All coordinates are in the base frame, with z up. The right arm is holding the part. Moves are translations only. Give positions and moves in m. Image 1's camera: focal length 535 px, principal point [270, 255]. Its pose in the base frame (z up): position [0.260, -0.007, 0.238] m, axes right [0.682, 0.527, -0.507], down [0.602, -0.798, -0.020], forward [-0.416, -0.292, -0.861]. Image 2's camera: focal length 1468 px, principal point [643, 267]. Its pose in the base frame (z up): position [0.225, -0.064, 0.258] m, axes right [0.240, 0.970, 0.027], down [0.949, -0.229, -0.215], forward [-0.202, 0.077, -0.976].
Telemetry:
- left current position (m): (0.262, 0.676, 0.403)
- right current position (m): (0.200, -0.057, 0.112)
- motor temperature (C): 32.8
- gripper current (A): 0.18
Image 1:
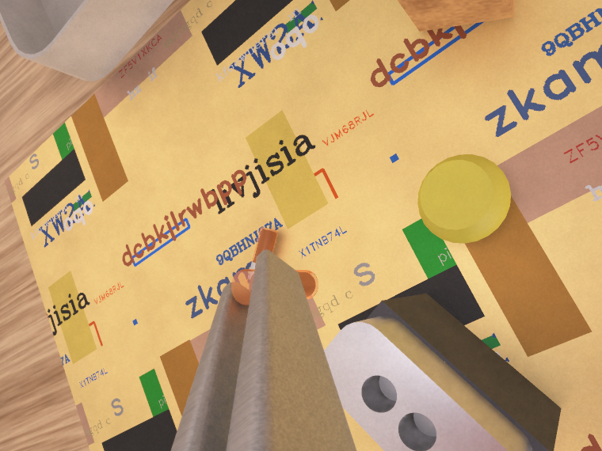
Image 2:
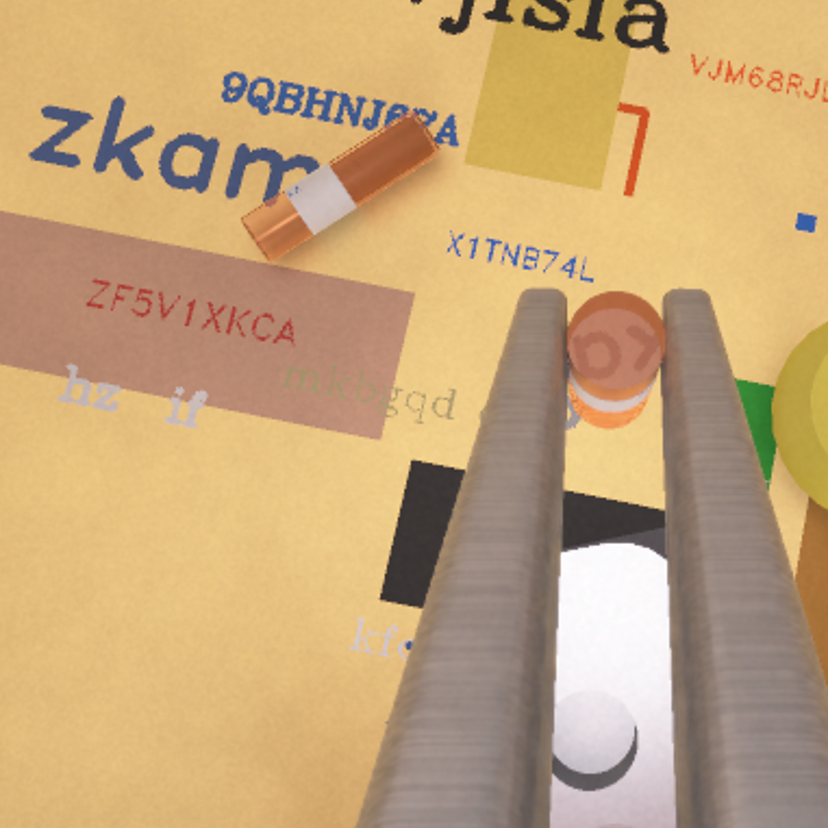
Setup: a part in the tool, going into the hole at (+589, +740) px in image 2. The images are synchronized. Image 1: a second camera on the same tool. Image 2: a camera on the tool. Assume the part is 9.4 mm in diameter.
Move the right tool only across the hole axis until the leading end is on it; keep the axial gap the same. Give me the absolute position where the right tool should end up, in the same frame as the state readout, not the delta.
(0.238, -0.068, 0.112)
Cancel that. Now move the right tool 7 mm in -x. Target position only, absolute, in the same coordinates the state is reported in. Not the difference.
(0.193, -0.057, 0.112)
